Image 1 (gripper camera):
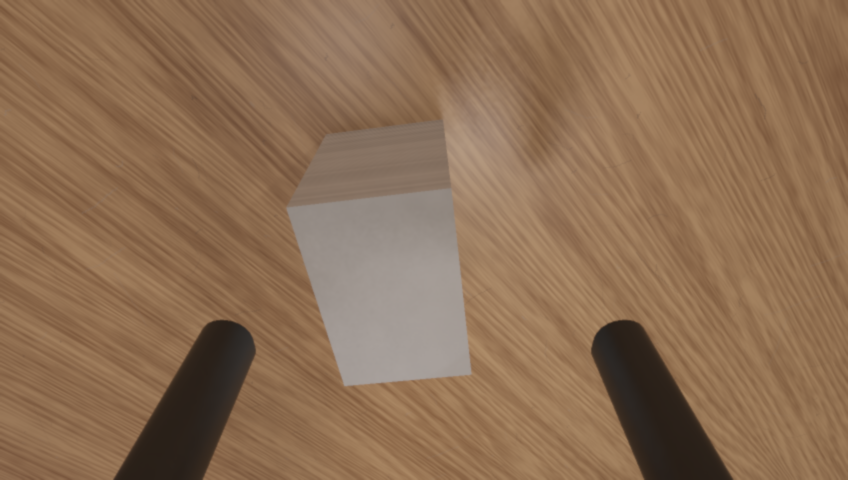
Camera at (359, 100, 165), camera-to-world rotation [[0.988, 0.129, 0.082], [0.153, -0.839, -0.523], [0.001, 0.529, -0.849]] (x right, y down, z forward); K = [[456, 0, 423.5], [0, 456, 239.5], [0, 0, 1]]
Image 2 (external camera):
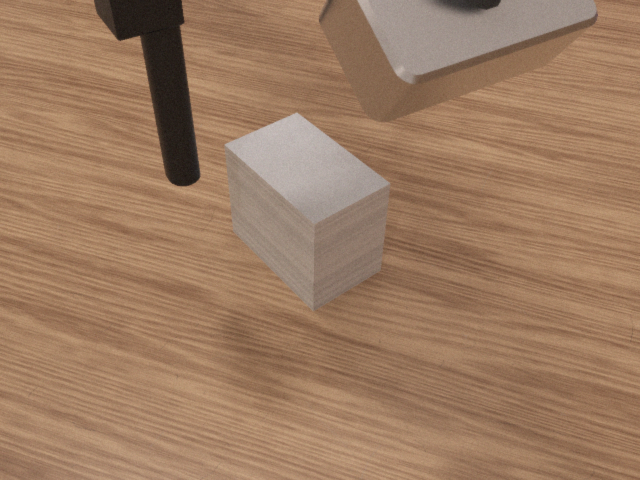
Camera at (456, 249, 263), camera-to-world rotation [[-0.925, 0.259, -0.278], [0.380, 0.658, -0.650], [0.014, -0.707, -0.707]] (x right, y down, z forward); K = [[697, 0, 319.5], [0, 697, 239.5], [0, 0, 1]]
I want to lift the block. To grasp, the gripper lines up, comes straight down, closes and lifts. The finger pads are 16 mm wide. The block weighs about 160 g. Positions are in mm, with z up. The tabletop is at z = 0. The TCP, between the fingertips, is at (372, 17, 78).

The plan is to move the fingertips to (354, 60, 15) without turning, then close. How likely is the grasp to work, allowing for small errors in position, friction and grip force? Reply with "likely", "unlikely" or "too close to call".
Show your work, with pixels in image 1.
Open fingertips: (255, 96) and (523, 96)
Their height above the table: 15 mm
Way in: clear.
Between the pads: nothing. They close 4 mm to the side of it.
Answer: unlikely
